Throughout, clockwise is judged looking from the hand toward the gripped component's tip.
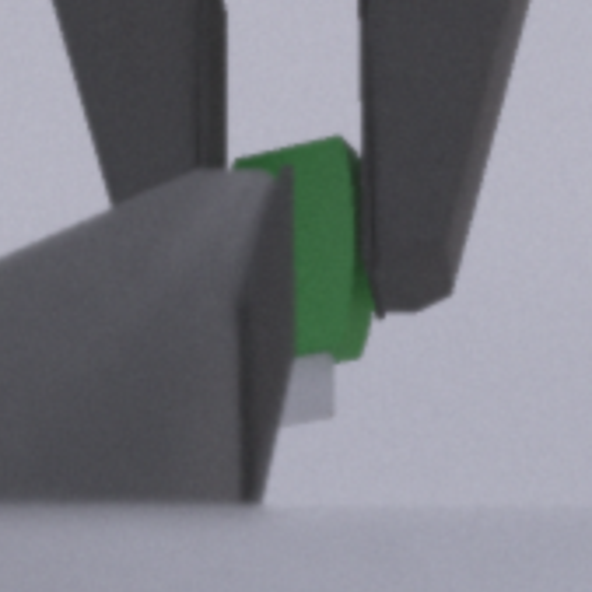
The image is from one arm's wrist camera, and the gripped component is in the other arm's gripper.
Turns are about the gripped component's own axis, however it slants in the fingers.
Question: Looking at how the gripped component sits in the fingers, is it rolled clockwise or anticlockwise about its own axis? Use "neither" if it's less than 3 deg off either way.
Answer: clockwise
